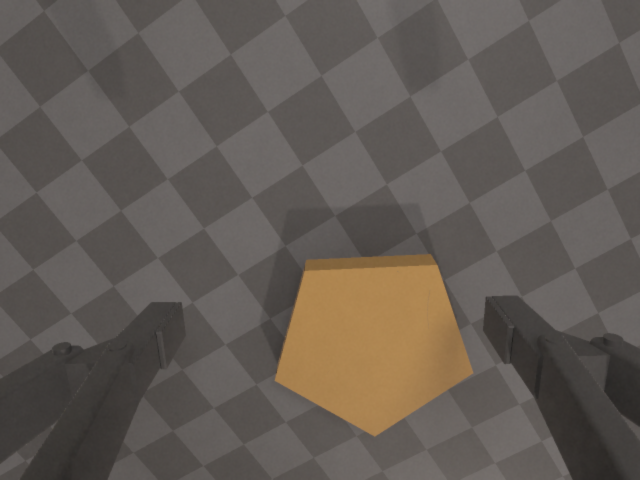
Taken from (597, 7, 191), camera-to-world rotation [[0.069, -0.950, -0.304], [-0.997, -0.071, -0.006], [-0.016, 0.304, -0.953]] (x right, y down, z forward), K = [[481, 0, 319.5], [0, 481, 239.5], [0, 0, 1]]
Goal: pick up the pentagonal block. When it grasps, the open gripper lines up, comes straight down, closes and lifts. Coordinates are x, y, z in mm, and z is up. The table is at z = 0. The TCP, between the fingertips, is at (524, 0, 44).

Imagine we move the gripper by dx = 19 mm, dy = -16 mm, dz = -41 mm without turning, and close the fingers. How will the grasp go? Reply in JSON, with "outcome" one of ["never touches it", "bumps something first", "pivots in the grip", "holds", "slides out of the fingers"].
{"outcome": "never touches it"}

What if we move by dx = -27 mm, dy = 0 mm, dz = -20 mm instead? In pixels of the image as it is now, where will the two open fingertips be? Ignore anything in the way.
(199, 357) and (456, 353)

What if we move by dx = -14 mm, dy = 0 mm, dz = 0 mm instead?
(185, 355) and (476, 350)

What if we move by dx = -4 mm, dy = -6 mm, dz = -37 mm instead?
(223, 288) and (468, 283)

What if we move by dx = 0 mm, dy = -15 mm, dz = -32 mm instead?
(242, 285) and (495, 280)
